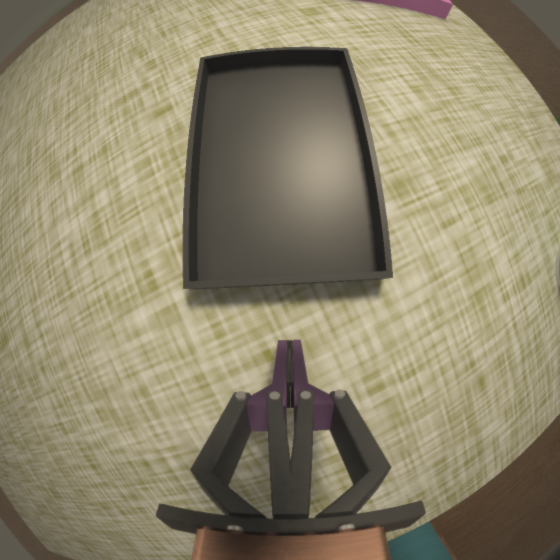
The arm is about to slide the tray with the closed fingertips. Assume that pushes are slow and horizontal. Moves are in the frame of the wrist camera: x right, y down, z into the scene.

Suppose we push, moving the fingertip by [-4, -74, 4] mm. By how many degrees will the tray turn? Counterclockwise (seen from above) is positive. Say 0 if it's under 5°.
0

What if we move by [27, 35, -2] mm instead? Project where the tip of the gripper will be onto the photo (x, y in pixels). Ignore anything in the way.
[331, 404]

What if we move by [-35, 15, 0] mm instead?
[232, 375]
